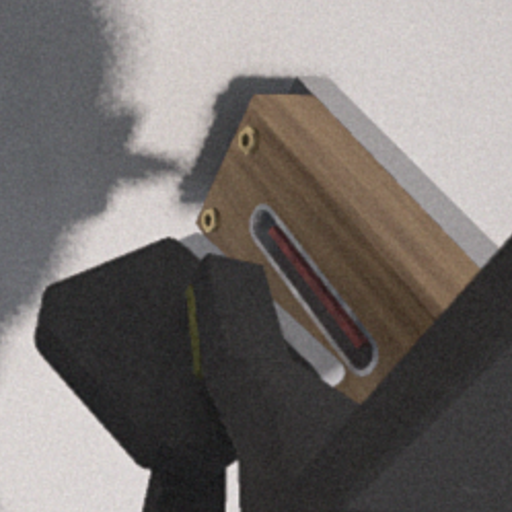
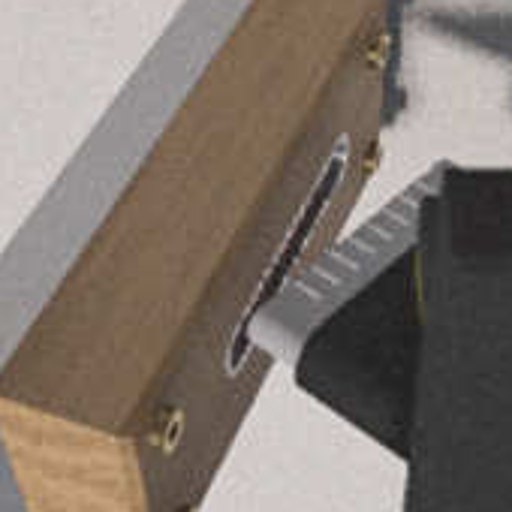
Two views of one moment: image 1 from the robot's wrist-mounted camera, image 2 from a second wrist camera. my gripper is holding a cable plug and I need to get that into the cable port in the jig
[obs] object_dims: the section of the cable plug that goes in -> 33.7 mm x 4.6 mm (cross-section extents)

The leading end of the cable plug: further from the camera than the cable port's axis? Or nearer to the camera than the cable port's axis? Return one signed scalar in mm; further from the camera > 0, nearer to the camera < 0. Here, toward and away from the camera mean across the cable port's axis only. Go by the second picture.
-2.8

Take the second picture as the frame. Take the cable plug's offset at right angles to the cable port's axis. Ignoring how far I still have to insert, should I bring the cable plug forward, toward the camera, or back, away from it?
I should bring it back.

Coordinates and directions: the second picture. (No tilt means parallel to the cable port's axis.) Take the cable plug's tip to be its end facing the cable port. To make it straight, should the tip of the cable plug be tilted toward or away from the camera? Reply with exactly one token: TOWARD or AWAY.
TOWARD

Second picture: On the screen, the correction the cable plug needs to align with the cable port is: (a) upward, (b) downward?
(b) downward

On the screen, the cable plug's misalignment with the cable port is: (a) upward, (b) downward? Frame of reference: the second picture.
(a) upward

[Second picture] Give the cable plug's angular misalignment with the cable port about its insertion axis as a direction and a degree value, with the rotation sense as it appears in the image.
clockwise 3 deg

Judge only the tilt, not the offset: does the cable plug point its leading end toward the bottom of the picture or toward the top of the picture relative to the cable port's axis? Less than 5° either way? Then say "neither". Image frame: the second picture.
up
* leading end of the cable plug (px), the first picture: (262, 304)
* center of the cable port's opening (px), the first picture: (308, 284)
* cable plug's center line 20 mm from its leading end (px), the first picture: (180, 348)
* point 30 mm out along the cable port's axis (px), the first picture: (146, 299)
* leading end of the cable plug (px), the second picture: (352, 244)
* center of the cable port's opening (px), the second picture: (291, 248)
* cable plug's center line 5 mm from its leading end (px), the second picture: (389, 266)
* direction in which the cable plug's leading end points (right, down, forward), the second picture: [-0.72, -0.50, 0.48]
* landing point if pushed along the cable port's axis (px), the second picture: (290, 226)
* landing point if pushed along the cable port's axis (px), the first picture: (298, 301)

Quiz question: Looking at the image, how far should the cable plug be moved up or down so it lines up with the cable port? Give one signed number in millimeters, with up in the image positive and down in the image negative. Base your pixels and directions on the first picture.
+2.5 mm

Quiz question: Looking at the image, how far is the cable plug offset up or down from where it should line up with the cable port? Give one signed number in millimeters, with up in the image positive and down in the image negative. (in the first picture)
-2.5 mm
